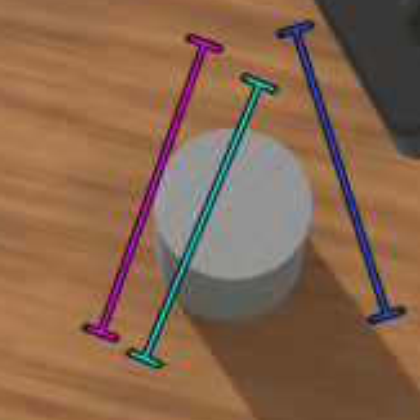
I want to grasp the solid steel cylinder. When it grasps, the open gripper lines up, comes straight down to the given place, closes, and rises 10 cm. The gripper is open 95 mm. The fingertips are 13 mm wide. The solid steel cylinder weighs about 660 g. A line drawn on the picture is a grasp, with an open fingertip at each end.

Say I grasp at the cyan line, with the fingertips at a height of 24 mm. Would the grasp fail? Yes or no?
No
